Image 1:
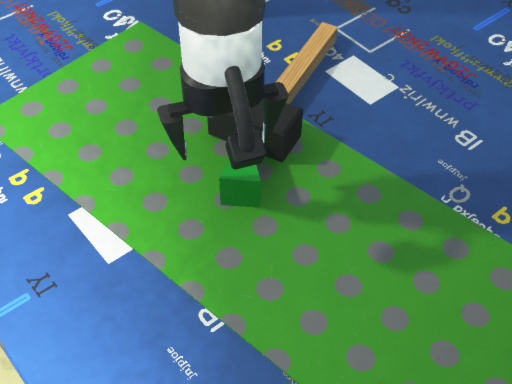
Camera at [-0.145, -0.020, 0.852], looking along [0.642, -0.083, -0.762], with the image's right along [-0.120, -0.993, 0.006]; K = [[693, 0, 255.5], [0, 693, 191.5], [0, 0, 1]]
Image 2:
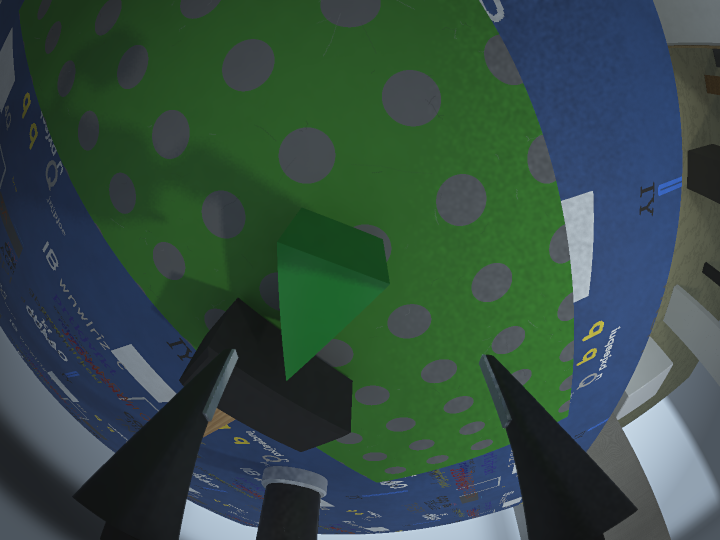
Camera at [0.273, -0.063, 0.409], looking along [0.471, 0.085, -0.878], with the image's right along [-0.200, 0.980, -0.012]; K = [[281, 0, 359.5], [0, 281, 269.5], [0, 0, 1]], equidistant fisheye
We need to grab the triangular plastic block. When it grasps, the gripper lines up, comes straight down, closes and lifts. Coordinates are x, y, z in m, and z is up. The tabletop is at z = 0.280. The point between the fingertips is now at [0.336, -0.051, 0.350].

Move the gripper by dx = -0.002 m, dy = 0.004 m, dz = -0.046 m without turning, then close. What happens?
It's held firmly, and lifts cleanly.

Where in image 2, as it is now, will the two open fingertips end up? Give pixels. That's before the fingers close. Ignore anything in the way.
[282, 278] and [456, 282]

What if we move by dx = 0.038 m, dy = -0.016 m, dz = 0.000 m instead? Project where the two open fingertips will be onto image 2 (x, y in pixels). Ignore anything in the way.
[211, 402] and [399, 418]

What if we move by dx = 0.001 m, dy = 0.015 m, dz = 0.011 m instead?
[273, 391] and [525, 385]

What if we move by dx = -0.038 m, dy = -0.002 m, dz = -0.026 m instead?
[258, 214] and [492, 221]

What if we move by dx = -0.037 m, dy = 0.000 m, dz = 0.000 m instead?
[230, 251] and [533, 259]
